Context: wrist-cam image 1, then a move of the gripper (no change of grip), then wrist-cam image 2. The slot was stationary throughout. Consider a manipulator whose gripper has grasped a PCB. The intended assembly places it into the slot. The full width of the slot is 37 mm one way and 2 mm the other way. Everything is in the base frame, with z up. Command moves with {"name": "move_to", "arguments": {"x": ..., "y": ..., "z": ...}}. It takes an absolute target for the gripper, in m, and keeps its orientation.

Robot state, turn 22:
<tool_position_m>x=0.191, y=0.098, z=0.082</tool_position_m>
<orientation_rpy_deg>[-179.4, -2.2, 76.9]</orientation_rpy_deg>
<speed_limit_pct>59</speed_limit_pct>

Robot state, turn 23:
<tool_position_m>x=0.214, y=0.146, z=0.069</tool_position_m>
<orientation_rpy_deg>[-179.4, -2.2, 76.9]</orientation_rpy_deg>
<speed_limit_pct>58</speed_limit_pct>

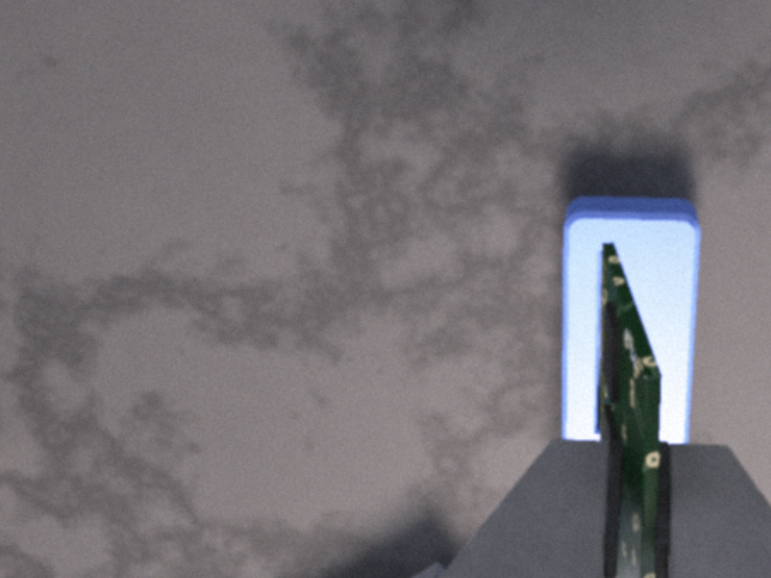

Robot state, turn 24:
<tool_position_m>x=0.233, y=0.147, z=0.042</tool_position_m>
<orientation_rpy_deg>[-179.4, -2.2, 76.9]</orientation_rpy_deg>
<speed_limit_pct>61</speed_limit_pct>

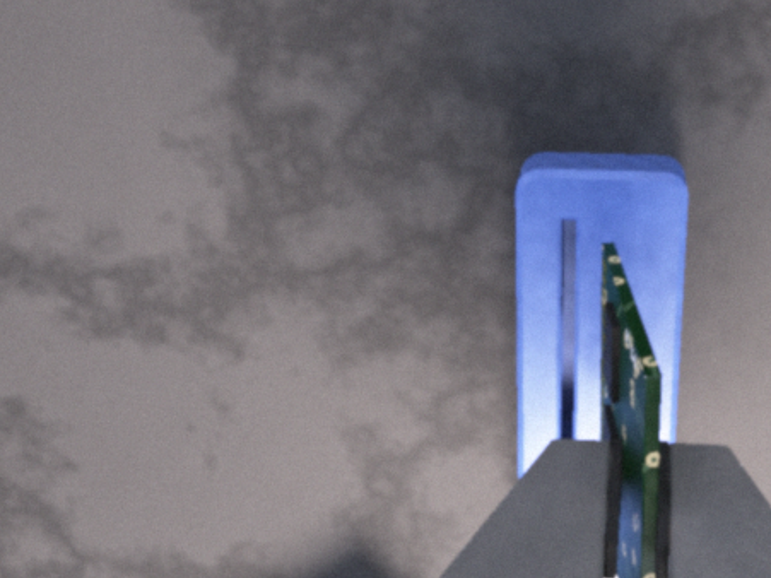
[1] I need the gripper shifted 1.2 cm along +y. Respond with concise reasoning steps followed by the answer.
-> Now at x=0.233, y=0.147, z=0.042
Move by x=0.000, y=0.012, z=0.000
x: 0.233 + 0.000 = 0.233
y: 0.147 + 0.012 = 0.159
z: 0.042 + 0.000 = 0.042
Final answer: {"name": "move_to", "arguments": {"x": 0.233, "y": 0.159, "z": 0.042}}
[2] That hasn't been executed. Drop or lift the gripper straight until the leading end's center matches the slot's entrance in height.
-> {"name": "move_to", "arguments": {"x": 0.233, "y": 0.147, "z": 0.035}}
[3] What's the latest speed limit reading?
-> 61%
